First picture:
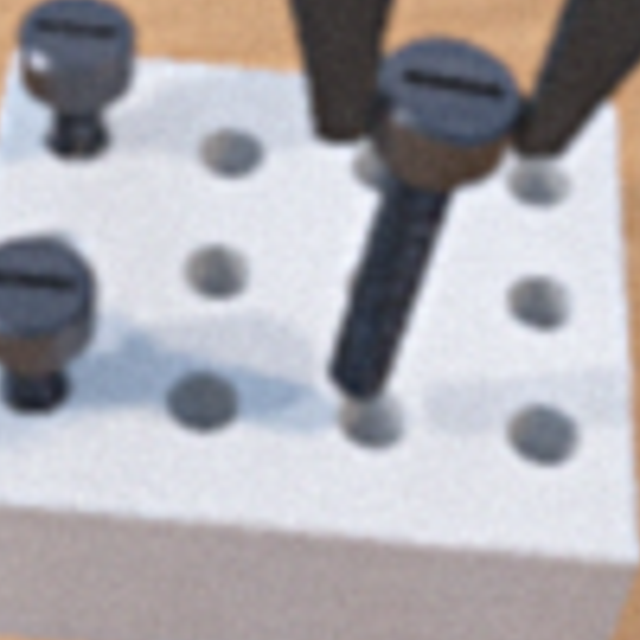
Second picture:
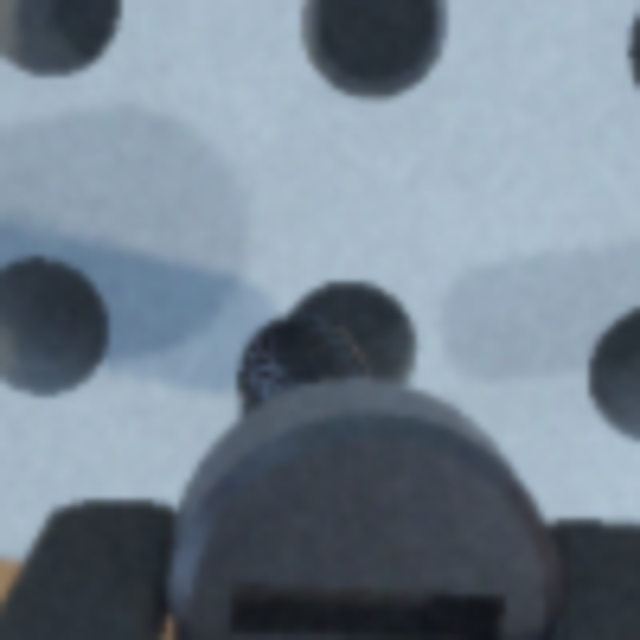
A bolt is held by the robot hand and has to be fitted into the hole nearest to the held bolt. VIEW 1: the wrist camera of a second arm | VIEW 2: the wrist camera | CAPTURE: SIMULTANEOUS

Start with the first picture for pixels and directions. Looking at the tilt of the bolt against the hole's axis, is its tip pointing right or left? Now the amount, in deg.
Left, 5°

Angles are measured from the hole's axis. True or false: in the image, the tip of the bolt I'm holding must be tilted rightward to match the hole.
True

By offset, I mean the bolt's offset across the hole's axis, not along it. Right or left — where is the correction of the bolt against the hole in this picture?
Right

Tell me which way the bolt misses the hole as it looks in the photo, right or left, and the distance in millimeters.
Left, 3.5 millimeters
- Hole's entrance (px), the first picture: (373, 418)
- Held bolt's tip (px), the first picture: (356, 376)
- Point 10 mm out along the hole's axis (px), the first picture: (380, 379)
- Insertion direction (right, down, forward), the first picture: [-0.06, 0.64, 0.76]
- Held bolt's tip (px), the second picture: (299, 374)
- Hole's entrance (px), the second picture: (347, 350)
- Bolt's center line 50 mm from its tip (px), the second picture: (348, 548)
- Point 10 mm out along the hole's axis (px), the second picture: (345, 372)
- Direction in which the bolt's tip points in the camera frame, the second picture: [-0.03, -0.35, 0.94]
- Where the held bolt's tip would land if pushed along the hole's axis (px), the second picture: (305, 351)
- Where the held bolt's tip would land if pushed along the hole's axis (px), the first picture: (349, 418)

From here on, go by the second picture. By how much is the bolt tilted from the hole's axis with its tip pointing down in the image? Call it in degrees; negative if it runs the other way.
0
